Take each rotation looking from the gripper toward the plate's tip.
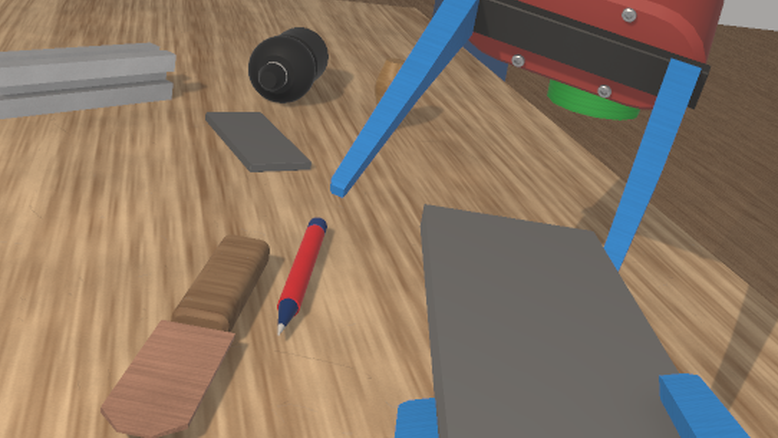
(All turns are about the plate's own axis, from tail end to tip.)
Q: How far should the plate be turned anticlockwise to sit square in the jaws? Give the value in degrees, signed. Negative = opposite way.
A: +15
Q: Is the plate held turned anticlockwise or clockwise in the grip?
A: clockwise
